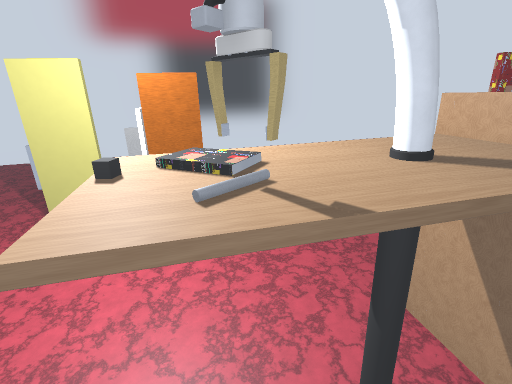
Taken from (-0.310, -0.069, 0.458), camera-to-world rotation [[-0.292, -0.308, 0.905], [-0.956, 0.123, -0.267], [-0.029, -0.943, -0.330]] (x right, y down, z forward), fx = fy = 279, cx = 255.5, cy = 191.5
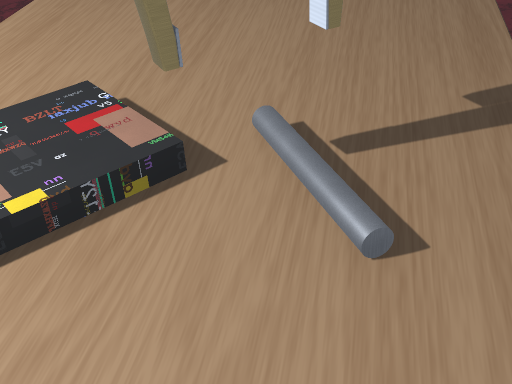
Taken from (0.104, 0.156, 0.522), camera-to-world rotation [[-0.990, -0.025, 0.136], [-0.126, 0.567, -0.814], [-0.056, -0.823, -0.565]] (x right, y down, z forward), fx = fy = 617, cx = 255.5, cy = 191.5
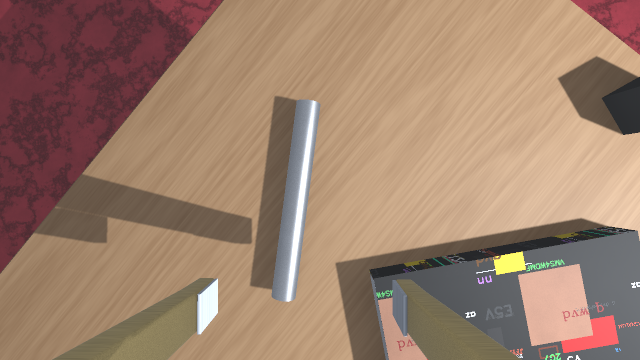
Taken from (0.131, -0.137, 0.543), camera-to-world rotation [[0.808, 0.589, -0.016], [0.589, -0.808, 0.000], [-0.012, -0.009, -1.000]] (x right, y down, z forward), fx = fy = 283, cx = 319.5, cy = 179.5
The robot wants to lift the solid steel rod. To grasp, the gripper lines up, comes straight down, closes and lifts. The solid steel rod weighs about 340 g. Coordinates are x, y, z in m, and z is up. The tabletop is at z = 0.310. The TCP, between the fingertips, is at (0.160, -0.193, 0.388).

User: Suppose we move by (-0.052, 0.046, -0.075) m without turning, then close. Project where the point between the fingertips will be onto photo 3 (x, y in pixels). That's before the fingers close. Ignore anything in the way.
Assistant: (292, 175)

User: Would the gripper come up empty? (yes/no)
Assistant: no

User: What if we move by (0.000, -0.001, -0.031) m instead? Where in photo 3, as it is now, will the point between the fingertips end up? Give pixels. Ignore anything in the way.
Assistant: (307, 277)

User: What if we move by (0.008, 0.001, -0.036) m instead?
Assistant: (319, 280)

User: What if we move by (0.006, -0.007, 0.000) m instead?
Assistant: (306, 313)

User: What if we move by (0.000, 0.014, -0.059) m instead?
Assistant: (320, 249)

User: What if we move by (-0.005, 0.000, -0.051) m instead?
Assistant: (304, 263)

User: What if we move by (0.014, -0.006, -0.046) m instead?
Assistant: (319, 289)

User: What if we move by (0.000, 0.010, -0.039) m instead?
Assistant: (317, 261)
